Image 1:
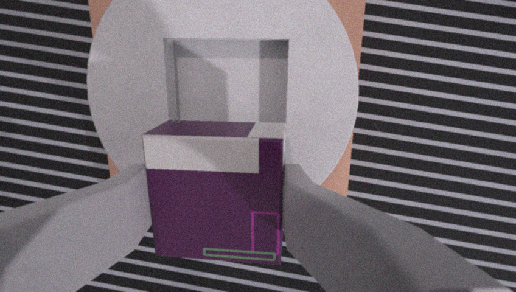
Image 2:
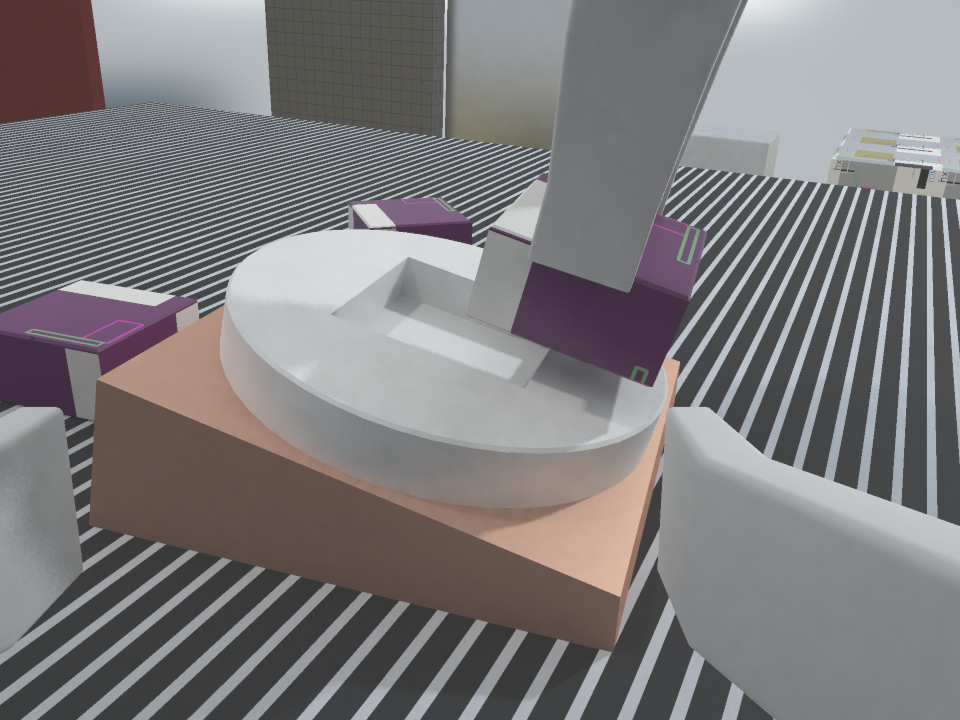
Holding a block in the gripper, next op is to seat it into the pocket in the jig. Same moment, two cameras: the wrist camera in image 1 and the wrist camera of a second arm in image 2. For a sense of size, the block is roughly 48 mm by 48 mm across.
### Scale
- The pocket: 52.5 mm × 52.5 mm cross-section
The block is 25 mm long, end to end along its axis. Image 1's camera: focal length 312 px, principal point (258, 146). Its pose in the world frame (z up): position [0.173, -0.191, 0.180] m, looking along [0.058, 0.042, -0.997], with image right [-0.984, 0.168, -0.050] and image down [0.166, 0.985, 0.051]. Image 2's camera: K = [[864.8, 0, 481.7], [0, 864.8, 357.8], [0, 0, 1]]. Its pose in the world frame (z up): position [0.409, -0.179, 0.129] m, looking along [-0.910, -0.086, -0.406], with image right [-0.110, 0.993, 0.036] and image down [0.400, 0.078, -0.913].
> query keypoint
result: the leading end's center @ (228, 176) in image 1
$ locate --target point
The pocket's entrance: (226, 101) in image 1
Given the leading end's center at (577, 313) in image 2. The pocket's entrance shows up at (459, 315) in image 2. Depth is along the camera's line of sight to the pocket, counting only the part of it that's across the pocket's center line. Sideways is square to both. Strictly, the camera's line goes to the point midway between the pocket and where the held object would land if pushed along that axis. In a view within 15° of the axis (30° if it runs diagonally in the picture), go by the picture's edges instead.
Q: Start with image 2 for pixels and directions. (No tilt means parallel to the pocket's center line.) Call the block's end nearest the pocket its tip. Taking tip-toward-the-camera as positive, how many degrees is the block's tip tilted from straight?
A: -4 degrees
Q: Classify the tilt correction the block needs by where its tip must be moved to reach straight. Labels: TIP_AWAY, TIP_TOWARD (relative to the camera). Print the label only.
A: TIP_TOWARD
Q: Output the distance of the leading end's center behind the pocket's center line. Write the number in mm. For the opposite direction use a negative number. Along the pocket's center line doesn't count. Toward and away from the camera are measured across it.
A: -3
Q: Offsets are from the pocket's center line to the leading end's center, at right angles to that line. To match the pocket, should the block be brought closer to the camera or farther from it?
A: Farther
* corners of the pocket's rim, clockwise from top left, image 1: (163, 37), (289, 38), (284, 160), (171, 157)
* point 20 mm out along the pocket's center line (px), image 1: (218, 109)
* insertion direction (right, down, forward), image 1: [0.05, -0.27, 0.96]
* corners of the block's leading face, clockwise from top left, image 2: (519, 253), (671, 310), (648, 387), (468, 317)
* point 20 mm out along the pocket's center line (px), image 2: (477, 247)
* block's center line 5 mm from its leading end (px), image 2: (583, 297)
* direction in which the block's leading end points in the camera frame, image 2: [-0.25, 0.82, 0.51]
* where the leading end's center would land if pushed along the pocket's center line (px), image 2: (564, 350)
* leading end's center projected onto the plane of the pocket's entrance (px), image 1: (231, 167)
